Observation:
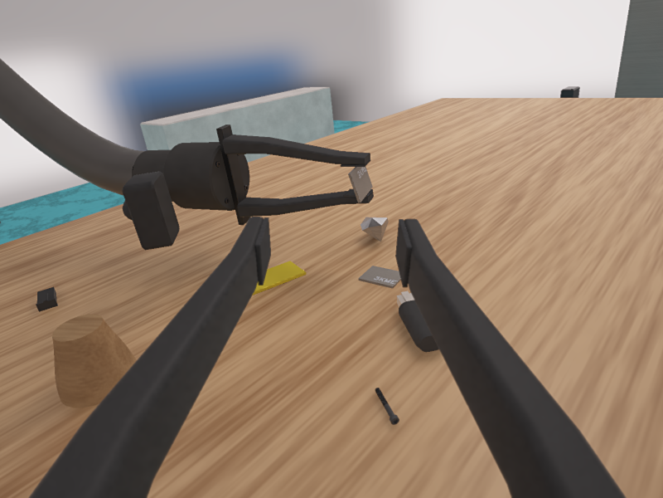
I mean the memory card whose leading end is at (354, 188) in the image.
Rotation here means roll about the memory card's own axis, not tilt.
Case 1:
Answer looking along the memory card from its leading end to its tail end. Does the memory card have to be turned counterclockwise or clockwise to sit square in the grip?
Clockwise

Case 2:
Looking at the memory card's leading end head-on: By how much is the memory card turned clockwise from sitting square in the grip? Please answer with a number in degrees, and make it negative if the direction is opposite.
-14
